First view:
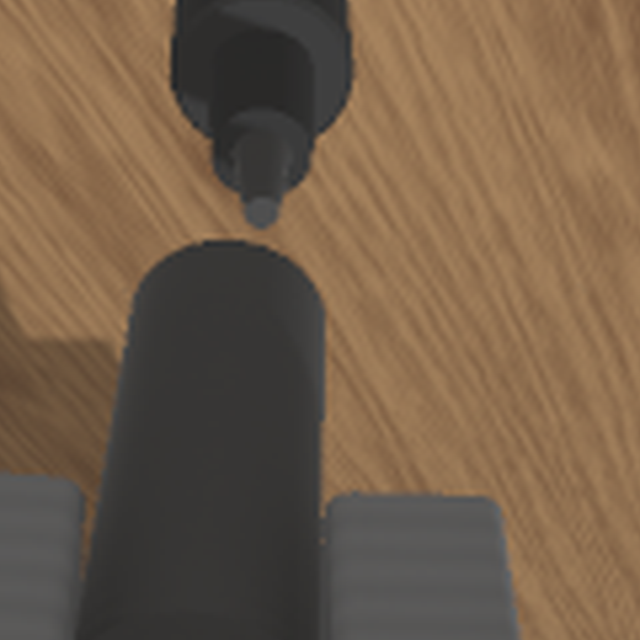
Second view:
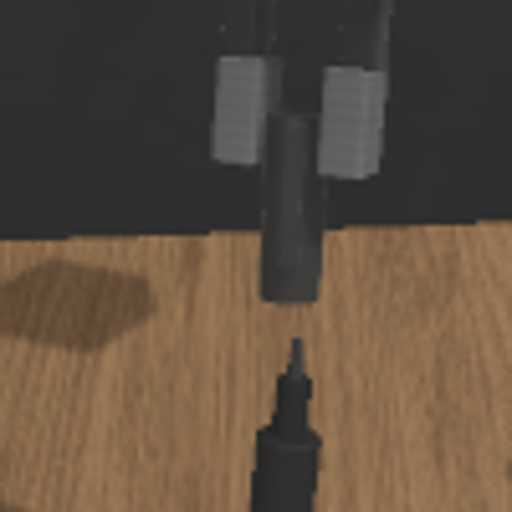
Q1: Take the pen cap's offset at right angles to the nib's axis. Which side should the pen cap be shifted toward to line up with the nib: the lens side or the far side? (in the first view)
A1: the lens side

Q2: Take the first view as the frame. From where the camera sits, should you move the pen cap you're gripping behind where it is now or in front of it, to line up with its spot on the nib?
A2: In front

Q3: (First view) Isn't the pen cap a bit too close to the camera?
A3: No

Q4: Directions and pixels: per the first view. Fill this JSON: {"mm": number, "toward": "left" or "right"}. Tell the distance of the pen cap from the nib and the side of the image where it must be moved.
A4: {"mm": 2.2, "toward": "right"}

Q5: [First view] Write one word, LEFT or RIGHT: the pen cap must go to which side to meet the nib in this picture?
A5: RIGHT

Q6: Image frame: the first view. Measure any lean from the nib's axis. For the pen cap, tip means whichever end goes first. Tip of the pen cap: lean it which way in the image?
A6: Left

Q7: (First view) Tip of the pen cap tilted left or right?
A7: Right
